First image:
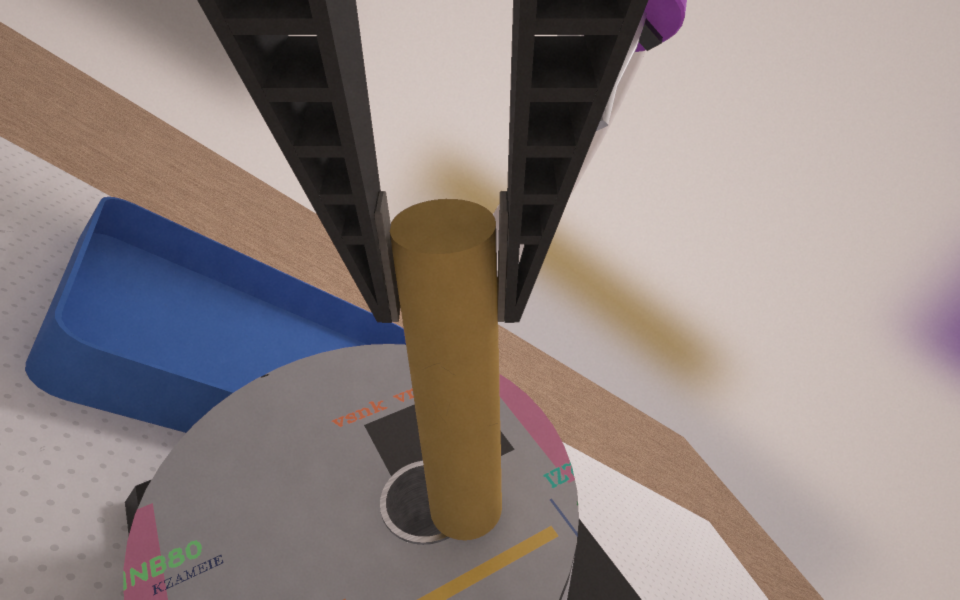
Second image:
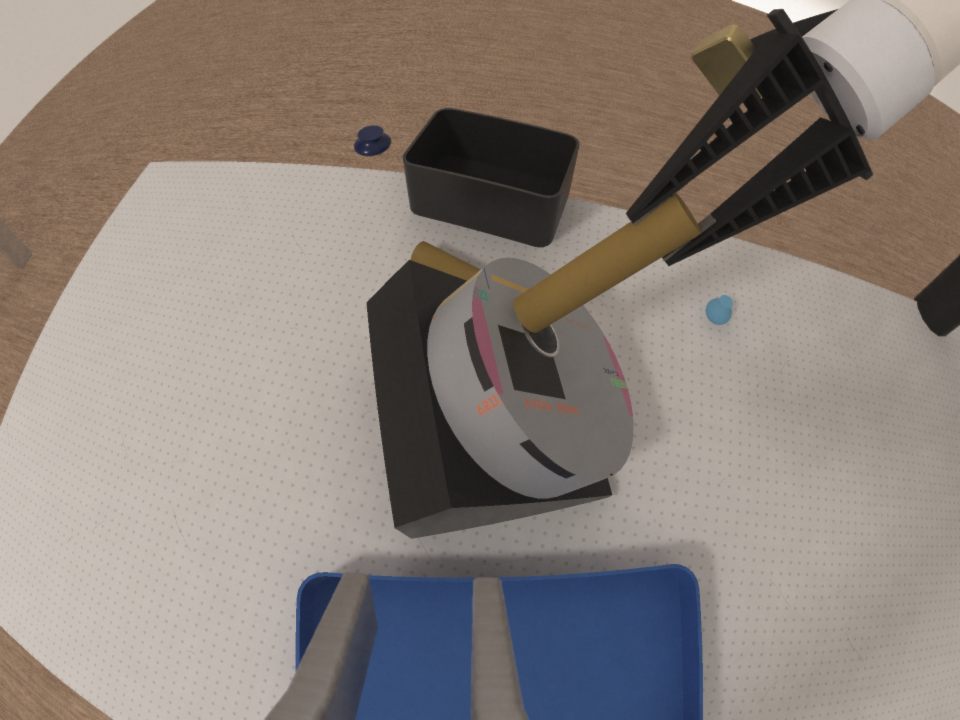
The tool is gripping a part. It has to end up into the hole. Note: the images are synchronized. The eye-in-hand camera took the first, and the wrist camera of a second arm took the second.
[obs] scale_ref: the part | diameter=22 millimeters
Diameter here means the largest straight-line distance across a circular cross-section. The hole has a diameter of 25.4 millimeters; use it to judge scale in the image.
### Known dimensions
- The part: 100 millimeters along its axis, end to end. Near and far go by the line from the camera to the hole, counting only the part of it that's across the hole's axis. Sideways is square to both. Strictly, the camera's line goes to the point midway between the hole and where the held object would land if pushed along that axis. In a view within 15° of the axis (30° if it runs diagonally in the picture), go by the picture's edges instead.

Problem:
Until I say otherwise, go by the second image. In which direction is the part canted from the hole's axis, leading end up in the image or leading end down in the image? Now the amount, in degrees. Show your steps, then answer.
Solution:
Leading end at (527, 314)
50 mm back along its center line: (602, 267)
If it were straight, that would be at (600, 264)
The difference has a component of 3.0 px down in the image
At about 2.05 px/mm, that's 3.0 / 2.05 = 1.5 mm
Its tail end leans asin(1.5 / 50) = 2° that way, so its leading end points up in the image
Final answer: 2° up
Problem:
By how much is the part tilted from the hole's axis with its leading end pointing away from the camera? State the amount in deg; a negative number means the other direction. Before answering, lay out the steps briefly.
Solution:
Leading end at (527, 314)
50 mm back along its center line: (602, 267)
If it were straight, that would be at (600, 264)
The difference has a component of 0.3 px farther from the camera
At about 0.64 px/mm, that's 0.3 / 0.64 = 0.5 mm
Its tail end leans asin(0.5 / 50) = 1° that way, so its leading end points closer to the camera
Final answer: -1
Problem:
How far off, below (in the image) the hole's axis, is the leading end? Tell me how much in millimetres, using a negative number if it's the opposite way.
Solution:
-12.4
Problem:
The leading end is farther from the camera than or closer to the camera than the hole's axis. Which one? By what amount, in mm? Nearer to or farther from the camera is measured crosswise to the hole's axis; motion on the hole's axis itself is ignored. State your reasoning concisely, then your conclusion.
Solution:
The second image: leading end at (527, 314), hole at (541, 332)
The first image: leading end at (466, 507), hole at (426, 498)
Let g be the gap along the axis, d the offset away from the second image's camera, and s the offset downward in the second image
s ≈ -12.4 mm
In the second image it looks -1.1 mm out along the axis: 0.87 g + 0.48 d + 0.01 s = -1.1
In the first image it looks -3.9 mm out along the axis: 0.56 g - 0.67 d + 0.49 s = -3.9
Solving: g = 0.5 mm, d = -2.9 mm
Final answer: 2.9 mm closer
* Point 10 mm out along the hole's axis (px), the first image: (425, 479)
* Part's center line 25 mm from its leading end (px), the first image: (461, 455)
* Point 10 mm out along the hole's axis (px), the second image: (555, 323)
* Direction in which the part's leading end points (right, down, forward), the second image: [-0.69, 0.42, 0.59]
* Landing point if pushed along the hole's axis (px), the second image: (526, 315)
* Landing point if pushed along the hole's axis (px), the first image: (466, 507)
